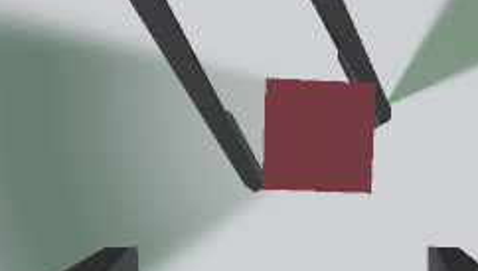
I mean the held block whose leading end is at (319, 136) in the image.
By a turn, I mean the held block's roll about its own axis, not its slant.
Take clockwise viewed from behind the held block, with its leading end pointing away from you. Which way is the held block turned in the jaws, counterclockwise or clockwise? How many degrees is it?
30.2° counterclockwise
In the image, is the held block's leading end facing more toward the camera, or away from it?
Toward
